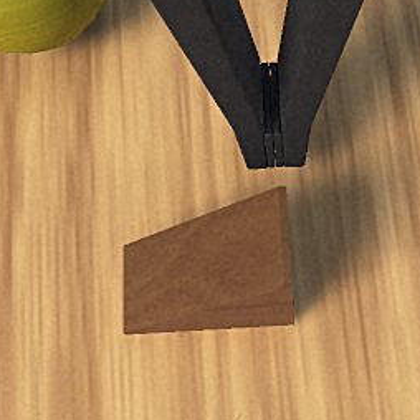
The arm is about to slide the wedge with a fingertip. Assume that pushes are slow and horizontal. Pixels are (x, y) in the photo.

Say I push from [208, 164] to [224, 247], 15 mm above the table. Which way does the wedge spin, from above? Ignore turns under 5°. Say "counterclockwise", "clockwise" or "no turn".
no turn
